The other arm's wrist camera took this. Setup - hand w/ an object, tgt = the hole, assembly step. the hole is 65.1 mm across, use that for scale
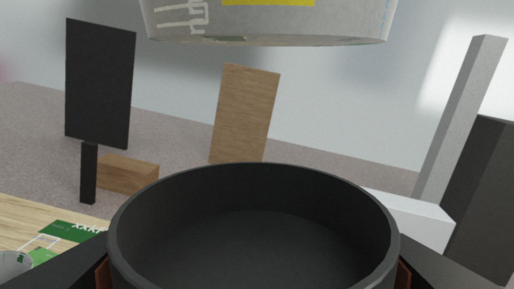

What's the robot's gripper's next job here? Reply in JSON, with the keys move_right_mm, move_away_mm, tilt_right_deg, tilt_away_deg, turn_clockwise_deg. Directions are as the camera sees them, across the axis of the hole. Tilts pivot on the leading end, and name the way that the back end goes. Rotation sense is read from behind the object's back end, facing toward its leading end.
{"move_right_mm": -2.3, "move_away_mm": -4.6, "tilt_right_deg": 0, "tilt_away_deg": 0, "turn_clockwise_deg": 0}
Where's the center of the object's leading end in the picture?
[266, 42]
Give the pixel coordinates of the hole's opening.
[254, 205]
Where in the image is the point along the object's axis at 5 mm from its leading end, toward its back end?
[266, 19]
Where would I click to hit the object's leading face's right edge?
[377, 43]
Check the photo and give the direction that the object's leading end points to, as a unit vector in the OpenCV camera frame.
[-0.01, 0.96, 0.28]
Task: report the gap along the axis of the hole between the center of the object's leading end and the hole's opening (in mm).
40.2
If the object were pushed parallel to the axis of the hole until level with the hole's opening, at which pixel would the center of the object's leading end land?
[263, 197]
